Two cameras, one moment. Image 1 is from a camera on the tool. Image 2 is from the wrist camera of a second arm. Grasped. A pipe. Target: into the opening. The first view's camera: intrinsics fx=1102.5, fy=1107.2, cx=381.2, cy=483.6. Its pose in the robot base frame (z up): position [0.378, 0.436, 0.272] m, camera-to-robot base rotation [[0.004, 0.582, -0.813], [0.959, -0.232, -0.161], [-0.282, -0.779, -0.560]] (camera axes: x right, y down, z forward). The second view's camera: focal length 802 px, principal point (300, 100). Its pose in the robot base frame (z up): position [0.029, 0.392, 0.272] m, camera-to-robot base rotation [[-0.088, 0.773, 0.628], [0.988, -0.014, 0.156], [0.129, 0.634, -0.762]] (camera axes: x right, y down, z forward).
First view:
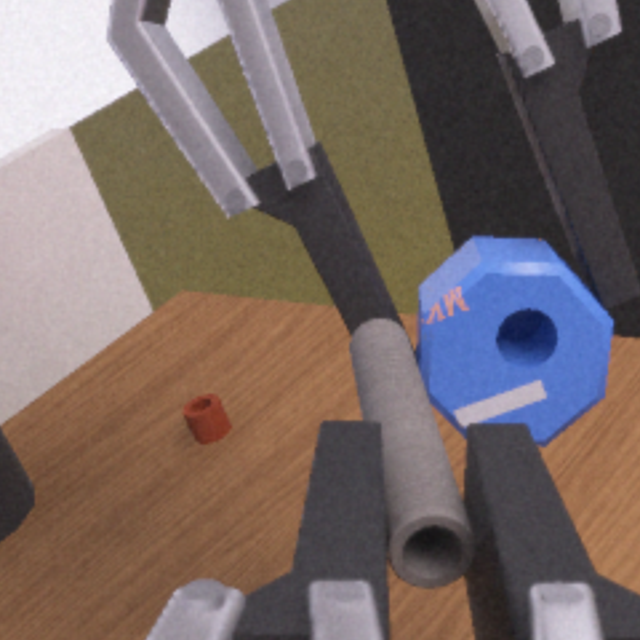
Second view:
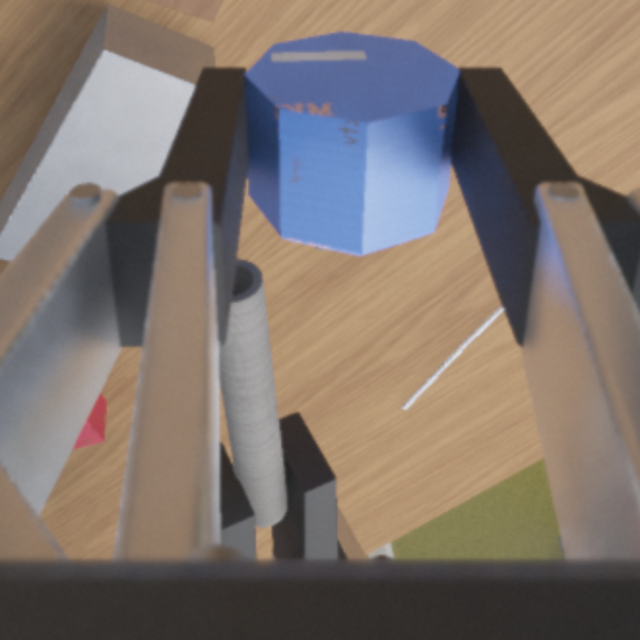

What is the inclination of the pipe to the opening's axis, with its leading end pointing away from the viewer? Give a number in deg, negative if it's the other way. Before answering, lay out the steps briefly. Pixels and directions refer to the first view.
Leading end at (379, 347)
50 mm back along its center line: (405, 446)
If it were straight, that would be at (377, 424)
The difference has a component of 27.4 px away from the viewer
At about 5.47 px/mm, that's 27.4 / 5.47 = 5.0 mm
Its back end leans asin(5.0 / 50) = 6° that way, so its leading end points toward the viewer
Answer: -6
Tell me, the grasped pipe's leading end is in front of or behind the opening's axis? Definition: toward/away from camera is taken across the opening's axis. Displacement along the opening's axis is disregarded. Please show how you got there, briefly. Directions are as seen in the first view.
The first view: leading end at (379, 347), opening at (527, 338)
The second view: leading end at (233, 280), opening at (367, 208)
Let g be the gap along the axis, d the offset away from the first view's camera, and s the offset to the right in the first view
s ≈ -31.8 mm
In the first view it looks -11.6 mm out along the axis: 0.28 g + 0.93 d + 0.22 s = -11.6
In the second view it looks 17.1 mm out along the axis: 0.83 g - 0.54 d - 0.17 s = 17.1
Solving: g = 9.1 mm, d = -7.7 mm
Answer: in front
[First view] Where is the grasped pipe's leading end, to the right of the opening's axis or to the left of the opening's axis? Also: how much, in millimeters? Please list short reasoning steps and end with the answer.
Leading end at (379, 347), opening at (527, 338)
Gap along the axis ≈ 9.2 mm
Pushed straight in, it lands at (379, 336)
Its miss has a component of 143.7 px to the left
Scale that way ≈ 4.52 px/mm
Offset = 143.7 / 4.52 = 31.8 mm
Answer: left, 31.8 mm
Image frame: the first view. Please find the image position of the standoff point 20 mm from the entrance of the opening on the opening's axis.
(538, 364)
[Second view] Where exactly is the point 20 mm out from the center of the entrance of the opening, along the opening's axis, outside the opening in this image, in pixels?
(364, 278)
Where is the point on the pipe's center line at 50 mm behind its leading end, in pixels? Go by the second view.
(252, 423)
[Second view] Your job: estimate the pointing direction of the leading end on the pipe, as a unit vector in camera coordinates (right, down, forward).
[-0.05, -0.84, -0.55]
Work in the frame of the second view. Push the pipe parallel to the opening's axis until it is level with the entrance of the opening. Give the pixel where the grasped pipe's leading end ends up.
(231, 245)
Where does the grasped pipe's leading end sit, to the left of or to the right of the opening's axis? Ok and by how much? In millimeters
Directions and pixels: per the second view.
left, 29.6 mm
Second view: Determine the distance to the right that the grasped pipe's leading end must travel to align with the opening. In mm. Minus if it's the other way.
29.6
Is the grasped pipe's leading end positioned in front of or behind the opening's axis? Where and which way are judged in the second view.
in front
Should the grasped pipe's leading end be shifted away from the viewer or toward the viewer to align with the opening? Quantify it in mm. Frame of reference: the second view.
away, 14.0 mm
